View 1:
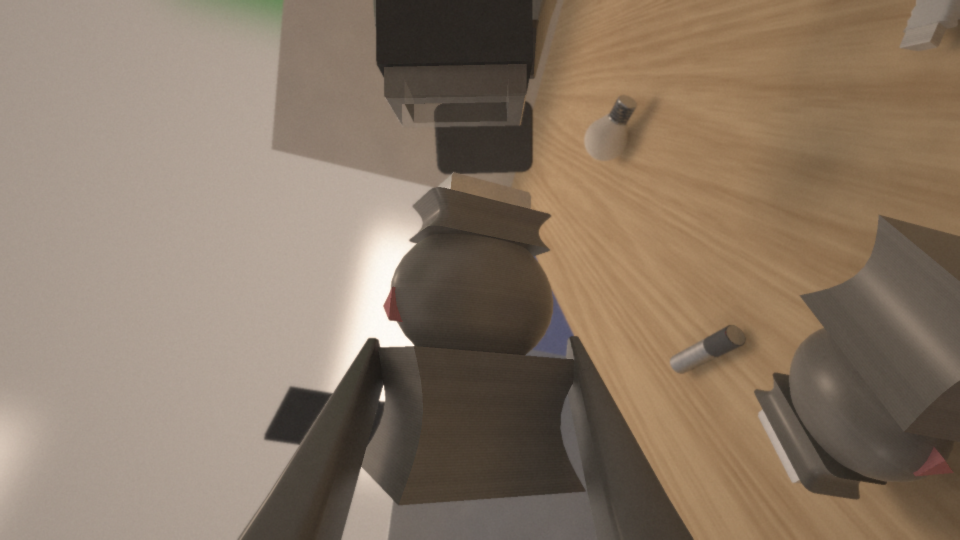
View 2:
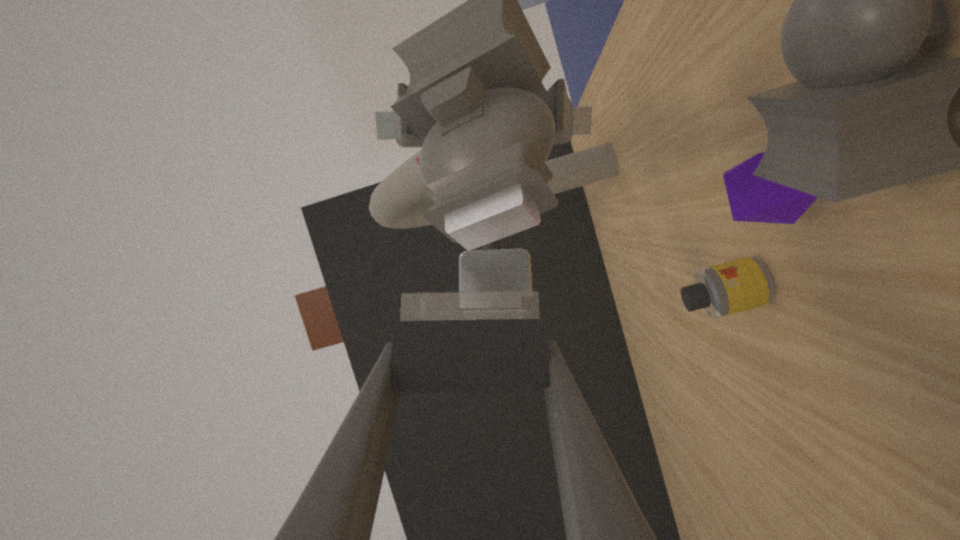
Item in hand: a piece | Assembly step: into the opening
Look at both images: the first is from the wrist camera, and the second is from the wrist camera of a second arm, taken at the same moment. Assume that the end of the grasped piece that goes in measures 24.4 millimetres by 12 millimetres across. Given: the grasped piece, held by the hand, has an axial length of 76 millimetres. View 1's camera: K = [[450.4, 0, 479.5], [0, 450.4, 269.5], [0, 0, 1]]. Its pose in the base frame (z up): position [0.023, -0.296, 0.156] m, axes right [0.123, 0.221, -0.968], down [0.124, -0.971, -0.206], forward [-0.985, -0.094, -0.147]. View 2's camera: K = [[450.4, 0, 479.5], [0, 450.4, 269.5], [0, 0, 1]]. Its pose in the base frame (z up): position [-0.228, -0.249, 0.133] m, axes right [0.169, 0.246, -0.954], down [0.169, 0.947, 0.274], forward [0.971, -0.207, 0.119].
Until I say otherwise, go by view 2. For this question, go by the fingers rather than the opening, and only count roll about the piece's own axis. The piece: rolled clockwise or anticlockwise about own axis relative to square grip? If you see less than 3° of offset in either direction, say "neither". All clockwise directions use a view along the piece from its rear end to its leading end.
Clockwise

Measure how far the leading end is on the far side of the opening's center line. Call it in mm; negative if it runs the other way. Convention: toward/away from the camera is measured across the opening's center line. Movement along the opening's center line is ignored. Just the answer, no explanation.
-5.7

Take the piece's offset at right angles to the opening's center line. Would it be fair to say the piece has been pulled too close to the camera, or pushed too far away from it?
pulled

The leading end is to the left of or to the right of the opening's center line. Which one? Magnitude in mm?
Right, 6.4 mm

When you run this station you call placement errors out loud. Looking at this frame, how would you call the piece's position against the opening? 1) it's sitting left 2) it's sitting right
2

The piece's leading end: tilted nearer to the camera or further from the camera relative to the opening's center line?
Nearer

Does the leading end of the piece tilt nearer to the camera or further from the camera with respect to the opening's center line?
Nearer

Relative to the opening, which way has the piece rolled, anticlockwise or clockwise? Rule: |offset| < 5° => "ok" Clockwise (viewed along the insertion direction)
Clockwise

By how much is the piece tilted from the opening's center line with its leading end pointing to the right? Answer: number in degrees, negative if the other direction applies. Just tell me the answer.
4

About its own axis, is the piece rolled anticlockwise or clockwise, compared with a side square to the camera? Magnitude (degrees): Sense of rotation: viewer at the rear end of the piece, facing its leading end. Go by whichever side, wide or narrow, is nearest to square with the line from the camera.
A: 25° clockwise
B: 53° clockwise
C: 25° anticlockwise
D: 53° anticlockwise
A

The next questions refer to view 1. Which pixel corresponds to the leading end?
(483, 189)

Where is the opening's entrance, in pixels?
(458, 113)

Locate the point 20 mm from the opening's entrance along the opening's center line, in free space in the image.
(459, 186)

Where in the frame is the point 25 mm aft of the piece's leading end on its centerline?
(477, 275)

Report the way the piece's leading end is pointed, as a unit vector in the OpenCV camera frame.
[0.07, -0.98, 0.21]

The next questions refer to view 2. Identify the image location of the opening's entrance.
(471, 302)

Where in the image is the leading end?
(493, 229)

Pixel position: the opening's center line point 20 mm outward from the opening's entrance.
(471, 236)

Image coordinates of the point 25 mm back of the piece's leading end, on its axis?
(485, 162)

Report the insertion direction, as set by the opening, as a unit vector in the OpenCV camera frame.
[0.01, 0.95, -0.31]

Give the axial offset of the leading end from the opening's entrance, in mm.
19.7 mm

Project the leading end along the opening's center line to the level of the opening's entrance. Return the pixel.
(494, 296)

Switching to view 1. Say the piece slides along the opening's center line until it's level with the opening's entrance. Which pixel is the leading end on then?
(482, 119)
